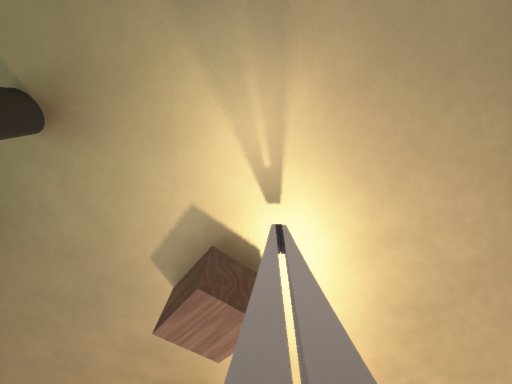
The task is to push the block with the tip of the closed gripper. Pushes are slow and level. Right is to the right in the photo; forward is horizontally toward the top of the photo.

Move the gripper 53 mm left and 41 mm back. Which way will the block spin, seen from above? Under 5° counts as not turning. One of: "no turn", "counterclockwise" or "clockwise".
counterclockwise
